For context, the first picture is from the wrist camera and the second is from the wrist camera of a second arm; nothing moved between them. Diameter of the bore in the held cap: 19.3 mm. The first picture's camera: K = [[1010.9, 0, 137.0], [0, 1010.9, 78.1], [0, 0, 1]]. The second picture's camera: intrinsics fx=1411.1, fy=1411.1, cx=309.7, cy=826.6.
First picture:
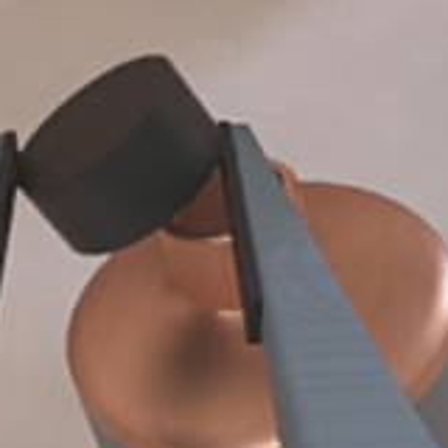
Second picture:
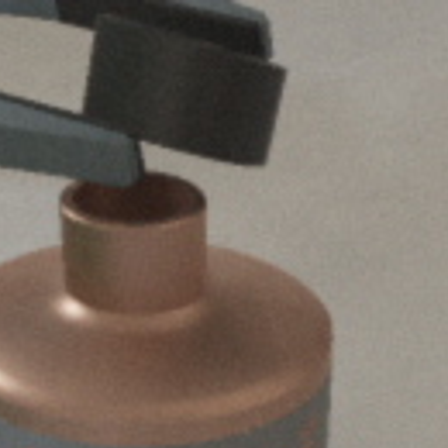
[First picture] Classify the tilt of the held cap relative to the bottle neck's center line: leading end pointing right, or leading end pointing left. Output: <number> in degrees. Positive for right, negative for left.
19

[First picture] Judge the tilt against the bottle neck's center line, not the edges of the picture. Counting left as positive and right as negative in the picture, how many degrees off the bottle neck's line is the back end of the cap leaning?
19°

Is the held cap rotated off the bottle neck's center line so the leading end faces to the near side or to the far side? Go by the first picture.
near side

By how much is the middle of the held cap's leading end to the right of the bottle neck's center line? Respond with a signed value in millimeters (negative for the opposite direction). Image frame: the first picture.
-9.2
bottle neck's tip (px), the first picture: (224,194)
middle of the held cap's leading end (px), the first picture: (145,186)
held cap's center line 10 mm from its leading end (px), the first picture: (97,127)
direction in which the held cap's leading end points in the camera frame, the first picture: [0.58, 0.75, 0.33]
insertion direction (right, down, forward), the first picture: [0.27, 0.86, 0.43]
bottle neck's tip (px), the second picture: (132,197)
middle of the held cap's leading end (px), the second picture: (174,141)
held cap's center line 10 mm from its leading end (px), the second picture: (191,54)
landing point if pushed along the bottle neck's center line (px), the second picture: (175,174)
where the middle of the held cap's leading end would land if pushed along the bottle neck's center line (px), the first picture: (153,212)
